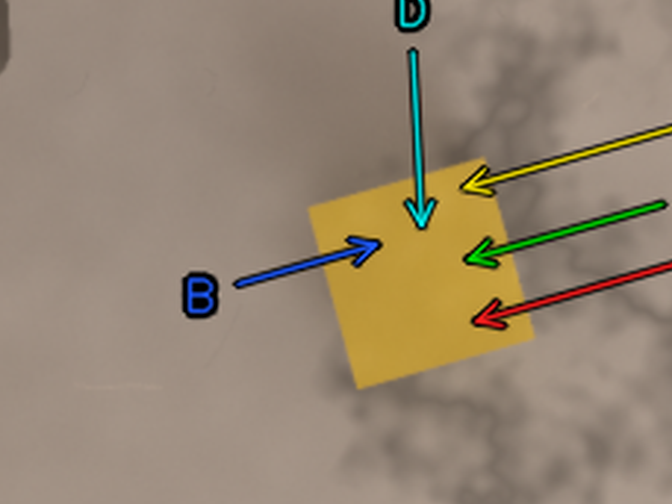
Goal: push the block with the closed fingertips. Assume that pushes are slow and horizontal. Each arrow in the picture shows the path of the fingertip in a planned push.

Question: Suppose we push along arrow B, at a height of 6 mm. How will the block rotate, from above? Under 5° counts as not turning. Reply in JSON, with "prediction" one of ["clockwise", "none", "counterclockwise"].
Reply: {"prediction": "clockwise"}

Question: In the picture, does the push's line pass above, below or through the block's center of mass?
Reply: Above it

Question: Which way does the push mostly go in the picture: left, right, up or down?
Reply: right
